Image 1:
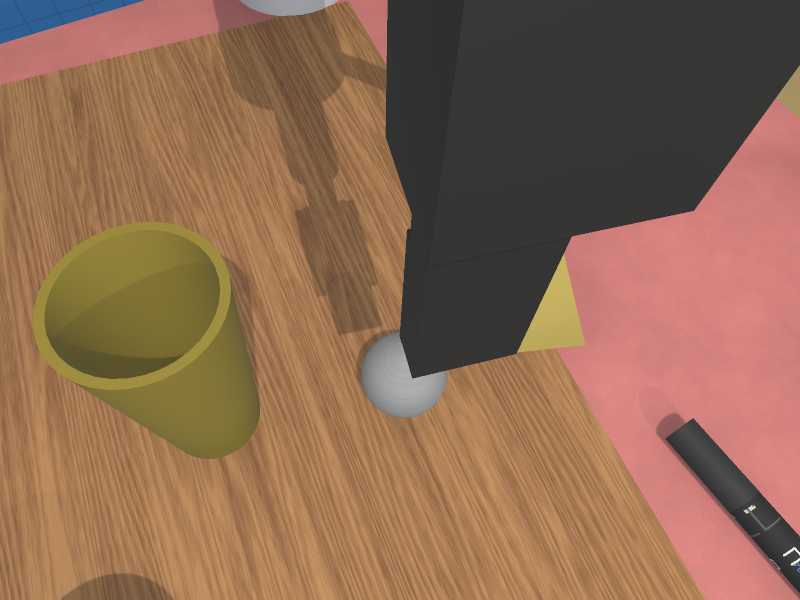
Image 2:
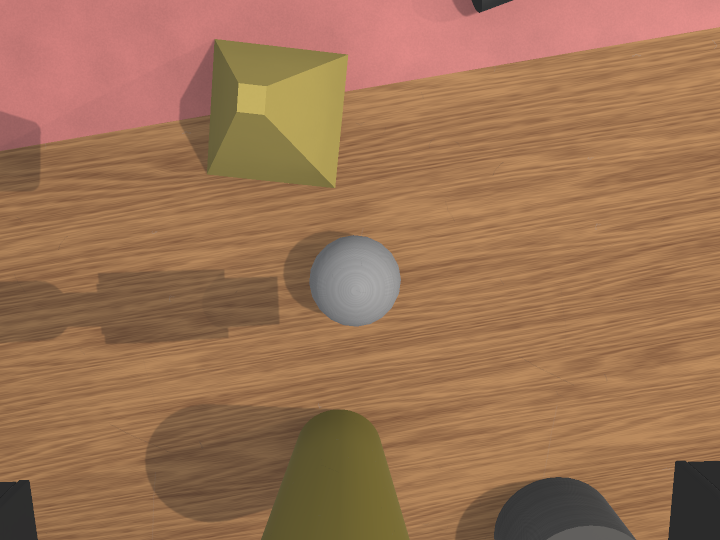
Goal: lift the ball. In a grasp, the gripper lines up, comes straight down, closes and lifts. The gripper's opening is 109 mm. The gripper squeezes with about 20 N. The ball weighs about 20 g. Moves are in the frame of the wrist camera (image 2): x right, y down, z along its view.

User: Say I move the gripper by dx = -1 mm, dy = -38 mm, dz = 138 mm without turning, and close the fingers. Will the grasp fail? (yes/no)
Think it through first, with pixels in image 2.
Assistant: Open fingertips: (225, 287) and (487, 281)
Their height above the table: 35 mm
Way in: clear.
The fingers overlap it by 5 mm from their tips.
They meet a corner or a slope.
That's too steep for friction to hold.
Answer: yes
